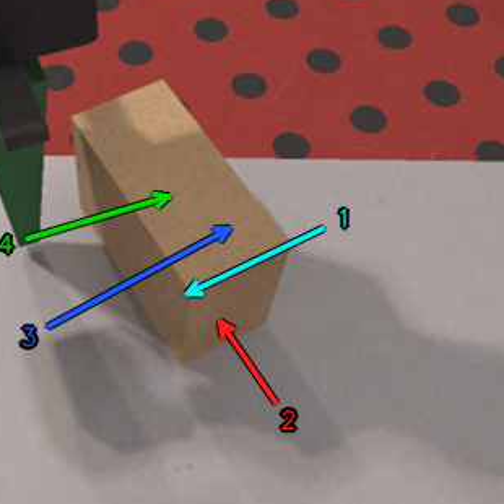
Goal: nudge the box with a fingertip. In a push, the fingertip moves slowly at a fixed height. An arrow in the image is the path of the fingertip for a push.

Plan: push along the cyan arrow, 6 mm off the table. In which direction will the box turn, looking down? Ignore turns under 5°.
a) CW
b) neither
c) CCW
a
